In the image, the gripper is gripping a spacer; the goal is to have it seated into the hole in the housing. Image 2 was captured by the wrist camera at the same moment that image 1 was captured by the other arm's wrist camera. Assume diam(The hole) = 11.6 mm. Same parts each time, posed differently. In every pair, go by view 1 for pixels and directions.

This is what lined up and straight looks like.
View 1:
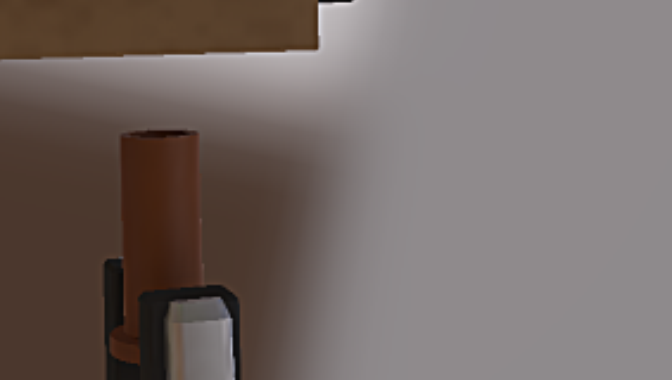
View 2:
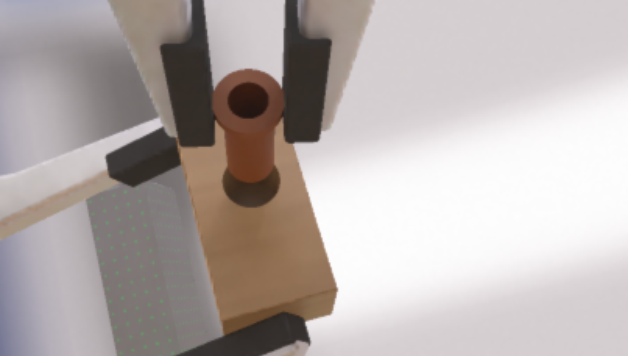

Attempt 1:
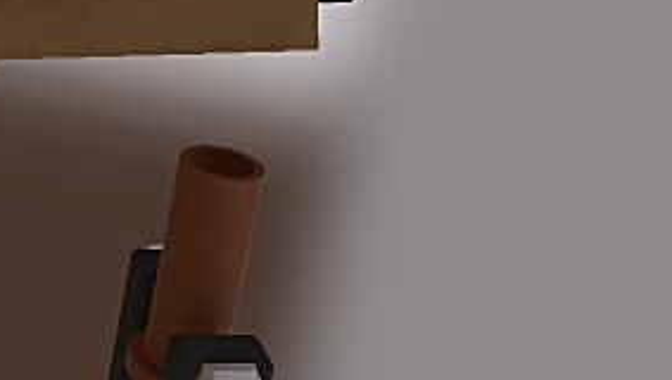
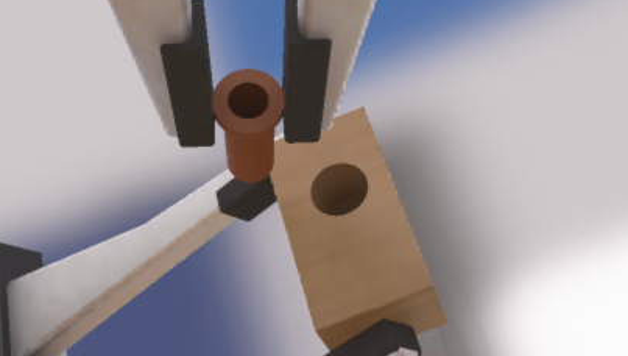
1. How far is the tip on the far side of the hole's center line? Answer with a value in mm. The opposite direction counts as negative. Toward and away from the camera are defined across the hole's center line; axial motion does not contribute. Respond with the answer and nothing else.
-13.2
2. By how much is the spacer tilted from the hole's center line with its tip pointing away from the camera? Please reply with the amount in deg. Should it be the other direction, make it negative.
-14.7
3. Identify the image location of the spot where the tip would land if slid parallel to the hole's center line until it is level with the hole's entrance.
[219, 54]
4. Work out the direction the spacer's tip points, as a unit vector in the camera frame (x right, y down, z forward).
[0.18, -0.96, -0.23]
